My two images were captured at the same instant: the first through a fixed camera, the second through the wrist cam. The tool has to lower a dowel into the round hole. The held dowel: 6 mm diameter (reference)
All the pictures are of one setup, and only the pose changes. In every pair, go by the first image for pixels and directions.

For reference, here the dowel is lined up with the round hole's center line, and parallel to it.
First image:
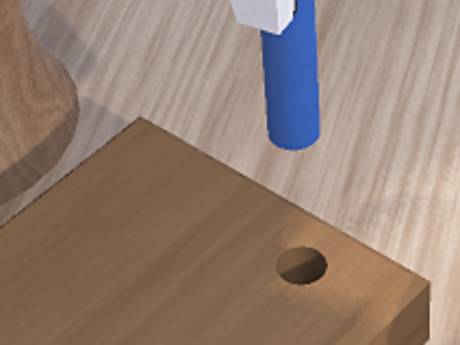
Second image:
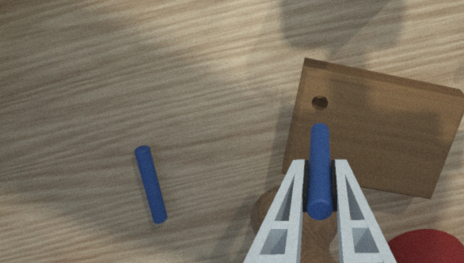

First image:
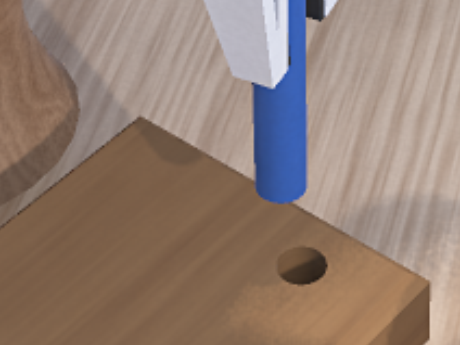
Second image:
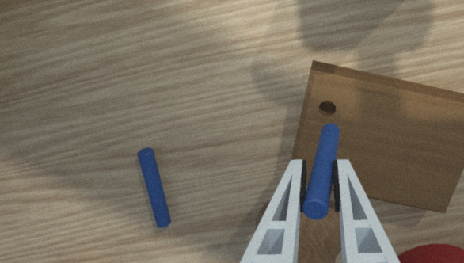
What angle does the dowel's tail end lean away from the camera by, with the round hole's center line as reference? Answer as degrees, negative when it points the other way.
4
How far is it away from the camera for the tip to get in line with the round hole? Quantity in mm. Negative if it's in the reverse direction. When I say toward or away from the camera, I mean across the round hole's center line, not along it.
0.8
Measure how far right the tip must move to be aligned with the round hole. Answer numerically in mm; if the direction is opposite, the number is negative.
1.9
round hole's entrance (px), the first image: x=301, y=265
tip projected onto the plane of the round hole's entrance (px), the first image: x=286, y=271
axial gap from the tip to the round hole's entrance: 14.0 mm

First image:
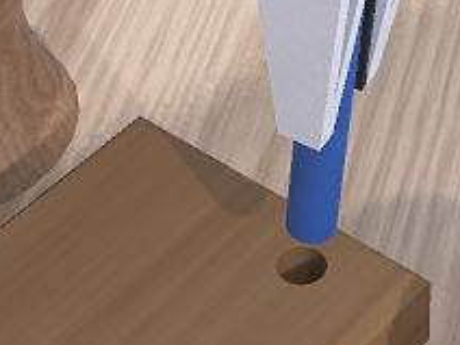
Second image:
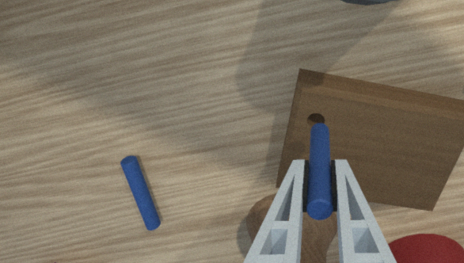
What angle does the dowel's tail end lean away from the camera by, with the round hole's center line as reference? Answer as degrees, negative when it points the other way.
-4
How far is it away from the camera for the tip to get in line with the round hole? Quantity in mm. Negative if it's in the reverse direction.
2.4
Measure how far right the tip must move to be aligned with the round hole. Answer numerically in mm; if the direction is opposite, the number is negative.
-1.3
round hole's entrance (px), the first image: x=301, y=265
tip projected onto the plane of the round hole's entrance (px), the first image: x=313, y=279
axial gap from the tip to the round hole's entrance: 9.2 mm

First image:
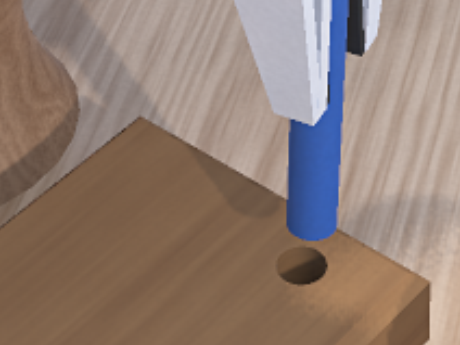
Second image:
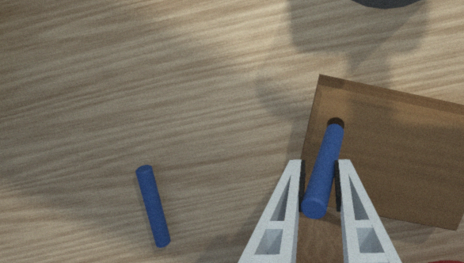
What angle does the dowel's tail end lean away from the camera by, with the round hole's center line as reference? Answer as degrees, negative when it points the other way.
6
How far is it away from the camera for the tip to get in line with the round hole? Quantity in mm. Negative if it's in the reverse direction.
0.6
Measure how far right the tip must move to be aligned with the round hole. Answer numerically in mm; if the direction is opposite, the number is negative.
-1.4
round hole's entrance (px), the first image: x=301, y=265
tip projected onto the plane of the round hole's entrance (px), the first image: x=313, y=268
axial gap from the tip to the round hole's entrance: 7.2 mm
